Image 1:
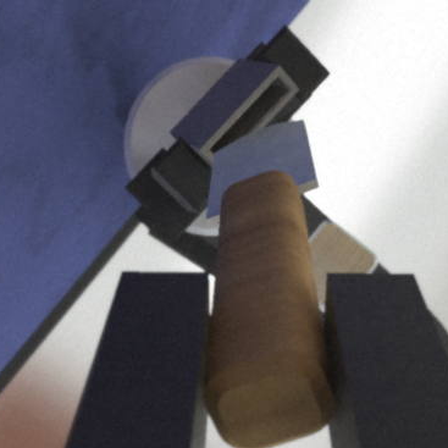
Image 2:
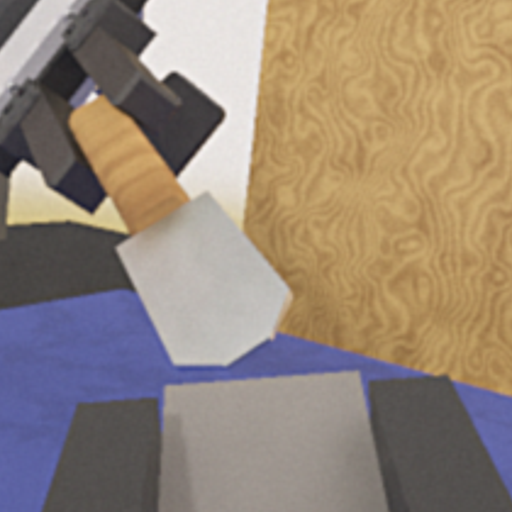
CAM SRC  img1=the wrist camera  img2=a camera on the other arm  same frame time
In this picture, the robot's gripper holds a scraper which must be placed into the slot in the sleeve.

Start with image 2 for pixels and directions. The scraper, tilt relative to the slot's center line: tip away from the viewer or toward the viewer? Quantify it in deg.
7° toward
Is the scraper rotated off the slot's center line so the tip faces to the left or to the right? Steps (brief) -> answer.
Tip at [249, 352]
50 mm back along its center line: [172, 235]
If it were straight, that would be at [239, 200]
The difference has a component of 69.3 px to the left
At about 4.38 px/mm, that's 69.3 / 4.38 = 15.8 mm
Its back end leans asin(15.8 / 50) = 18° that way, so its tip points to the right
Answer: Right
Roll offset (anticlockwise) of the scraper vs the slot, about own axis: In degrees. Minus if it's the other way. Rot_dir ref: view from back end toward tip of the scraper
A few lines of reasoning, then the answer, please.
Across its tip, its midline runs from [227, 367] to [271, 338]
Matched to the slot, that would run from [225, 359] to [273, 345]
So it's rolled about 21° clockwise
Answer: -21
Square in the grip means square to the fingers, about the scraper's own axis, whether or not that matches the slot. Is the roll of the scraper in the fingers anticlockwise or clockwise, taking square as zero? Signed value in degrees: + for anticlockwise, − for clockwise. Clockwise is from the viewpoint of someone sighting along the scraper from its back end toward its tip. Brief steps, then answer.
Across its tip, its midline runs from [227, 367] to [271, 338]
Square in the fingers, that would run from [233, 372] to [265, 332]
So it's rolled about 22° anticlockwise
Answer: 22
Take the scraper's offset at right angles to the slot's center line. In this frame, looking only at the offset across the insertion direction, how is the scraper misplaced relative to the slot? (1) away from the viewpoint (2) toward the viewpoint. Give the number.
2
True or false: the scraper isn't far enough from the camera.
True
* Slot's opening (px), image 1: [249, 119]
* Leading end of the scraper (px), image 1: [259, 131]
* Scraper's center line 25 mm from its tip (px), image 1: [260, 158]
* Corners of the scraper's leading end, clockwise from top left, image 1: [243, 136], [274, 123], [276, 127], [244, 139]
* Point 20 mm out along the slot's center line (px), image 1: [273, 128]
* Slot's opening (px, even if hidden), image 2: [263, 398]
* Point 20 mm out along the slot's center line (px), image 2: [257, 320]
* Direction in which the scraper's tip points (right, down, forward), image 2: [0.34, 0.33, -0.88]
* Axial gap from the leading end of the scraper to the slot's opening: 10.2 mm
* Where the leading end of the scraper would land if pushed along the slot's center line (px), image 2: [252, 394]
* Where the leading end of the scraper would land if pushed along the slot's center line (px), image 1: [248, 127]
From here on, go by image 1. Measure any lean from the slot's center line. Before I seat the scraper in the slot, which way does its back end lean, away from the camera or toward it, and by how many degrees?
Toward the camera, by 15 degrees.
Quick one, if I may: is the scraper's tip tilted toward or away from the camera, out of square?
Away
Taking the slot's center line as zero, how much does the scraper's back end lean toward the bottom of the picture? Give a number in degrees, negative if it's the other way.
14
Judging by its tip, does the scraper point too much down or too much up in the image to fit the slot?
up
